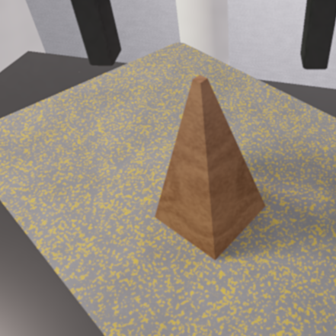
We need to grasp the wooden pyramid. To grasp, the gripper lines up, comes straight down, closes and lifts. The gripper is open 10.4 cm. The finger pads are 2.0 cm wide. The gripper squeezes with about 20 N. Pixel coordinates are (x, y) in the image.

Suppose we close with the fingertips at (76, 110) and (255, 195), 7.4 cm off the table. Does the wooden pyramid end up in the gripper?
No.
